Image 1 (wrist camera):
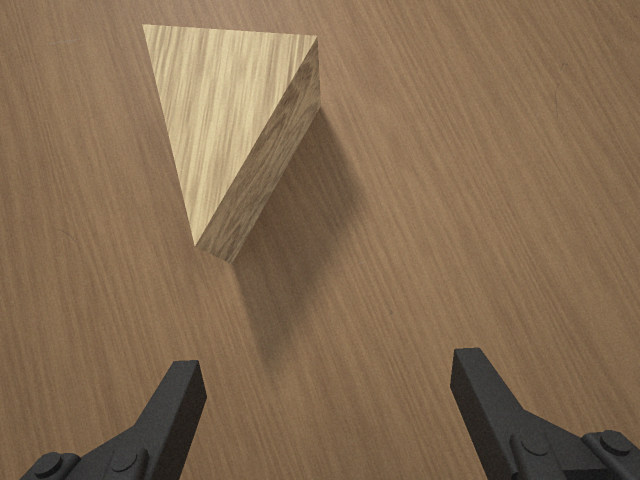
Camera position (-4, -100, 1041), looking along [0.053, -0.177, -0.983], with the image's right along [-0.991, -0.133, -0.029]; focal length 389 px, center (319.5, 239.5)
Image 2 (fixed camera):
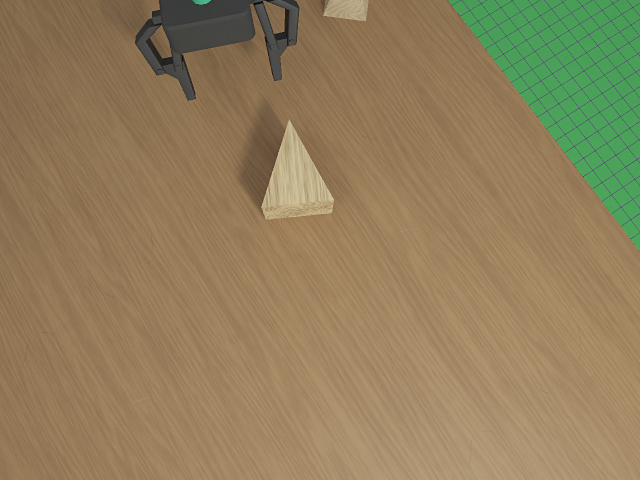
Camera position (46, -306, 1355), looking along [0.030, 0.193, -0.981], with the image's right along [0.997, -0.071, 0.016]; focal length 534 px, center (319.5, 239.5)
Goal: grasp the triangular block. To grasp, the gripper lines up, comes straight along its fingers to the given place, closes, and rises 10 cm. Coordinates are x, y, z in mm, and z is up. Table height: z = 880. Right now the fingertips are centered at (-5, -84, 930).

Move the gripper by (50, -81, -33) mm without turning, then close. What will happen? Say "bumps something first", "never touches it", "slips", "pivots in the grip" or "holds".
holds

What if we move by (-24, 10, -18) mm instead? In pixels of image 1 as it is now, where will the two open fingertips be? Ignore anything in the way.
(290, 413) and (509, 404)

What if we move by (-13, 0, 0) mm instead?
(250, 386) and (501, 375)

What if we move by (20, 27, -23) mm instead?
(150, 445) and (360, 437)

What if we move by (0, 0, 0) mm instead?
(203, 378) and (451, 368)

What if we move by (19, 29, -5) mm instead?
(123, 476) and (368, 467)
